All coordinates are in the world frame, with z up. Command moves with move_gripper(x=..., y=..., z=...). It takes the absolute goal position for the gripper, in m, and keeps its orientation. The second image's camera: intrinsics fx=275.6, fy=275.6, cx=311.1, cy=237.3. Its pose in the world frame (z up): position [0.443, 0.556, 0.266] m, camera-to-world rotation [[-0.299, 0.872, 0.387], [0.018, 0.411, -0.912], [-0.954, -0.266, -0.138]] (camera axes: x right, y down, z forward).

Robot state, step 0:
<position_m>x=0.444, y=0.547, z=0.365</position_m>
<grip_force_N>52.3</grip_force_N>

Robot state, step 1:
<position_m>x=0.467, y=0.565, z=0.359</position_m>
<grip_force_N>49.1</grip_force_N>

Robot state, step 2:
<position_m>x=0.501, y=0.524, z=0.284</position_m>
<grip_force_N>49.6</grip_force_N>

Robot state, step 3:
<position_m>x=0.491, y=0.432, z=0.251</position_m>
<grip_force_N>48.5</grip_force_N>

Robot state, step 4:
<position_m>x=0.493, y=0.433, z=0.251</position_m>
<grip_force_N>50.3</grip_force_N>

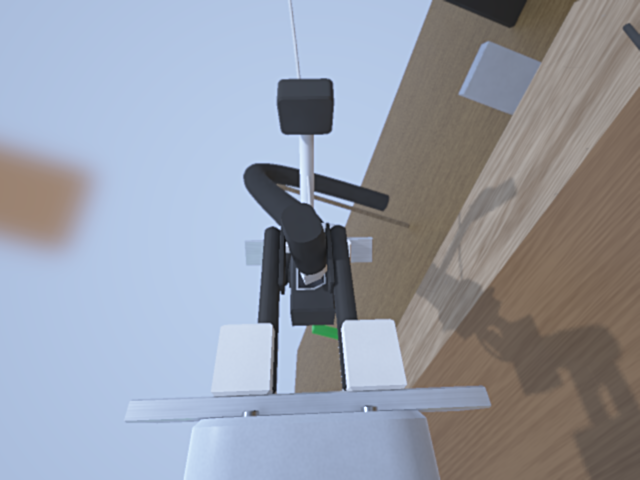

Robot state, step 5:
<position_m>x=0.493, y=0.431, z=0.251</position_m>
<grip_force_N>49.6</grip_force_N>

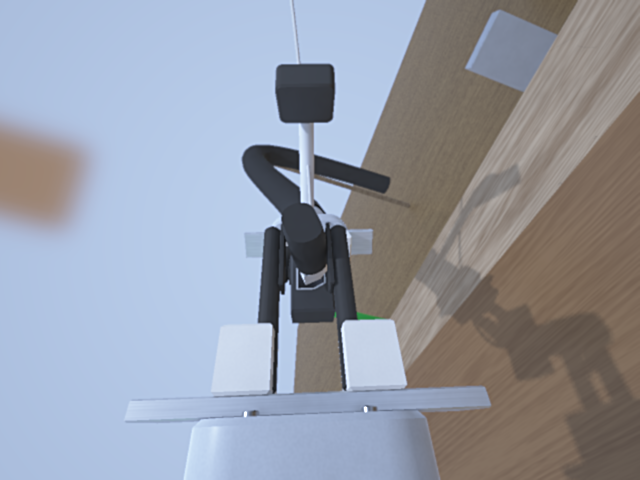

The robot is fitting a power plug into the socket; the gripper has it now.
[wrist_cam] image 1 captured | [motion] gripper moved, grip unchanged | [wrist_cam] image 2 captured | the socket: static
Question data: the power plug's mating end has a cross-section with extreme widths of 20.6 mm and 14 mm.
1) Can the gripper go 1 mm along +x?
move_gripper(x=0.494, y=0.431, z=0.251)
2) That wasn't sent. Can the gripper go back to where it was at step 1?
move_gripper(x=0.467, y=0.565, z=0.359)
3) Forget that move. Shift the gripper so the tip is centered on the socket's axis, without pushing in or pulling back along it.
move_gripper(x=0.493, y=0.431, z=0.251)
